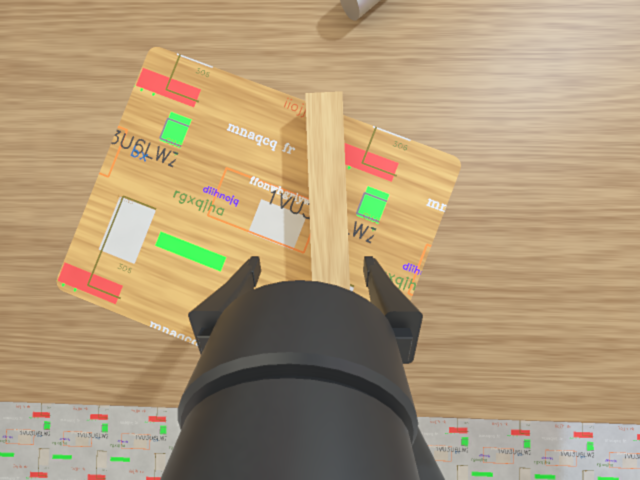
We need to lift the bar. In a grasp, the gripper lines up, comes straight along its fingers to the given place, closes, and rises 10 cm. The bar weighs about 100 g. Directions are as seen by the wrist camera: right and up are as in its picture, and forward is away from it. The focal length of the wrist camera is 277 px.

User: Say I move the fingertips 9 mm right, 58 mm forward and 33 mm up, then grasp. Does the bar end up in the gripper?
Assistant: Yes
